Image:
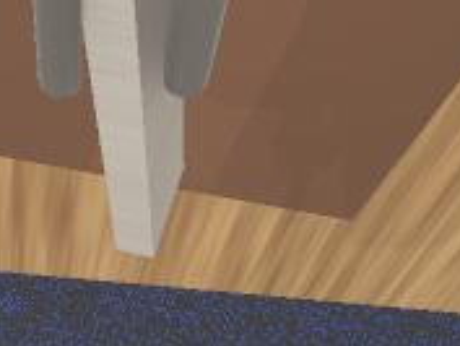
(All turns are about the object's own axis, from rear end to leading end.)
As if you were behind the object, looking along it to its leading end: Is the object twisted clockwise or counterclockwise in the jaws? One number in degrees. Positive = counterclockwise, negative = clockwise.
-18
